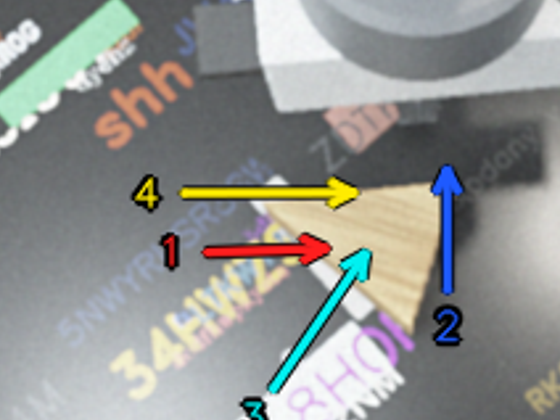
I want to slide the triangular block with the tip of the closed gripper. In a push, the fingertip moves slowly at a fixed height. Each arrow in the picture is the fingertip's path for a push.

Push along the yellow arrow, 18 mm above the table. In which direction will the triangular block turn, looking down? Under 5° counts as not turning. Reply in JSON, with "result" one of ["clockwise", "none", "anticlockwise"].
{"result": "none"}
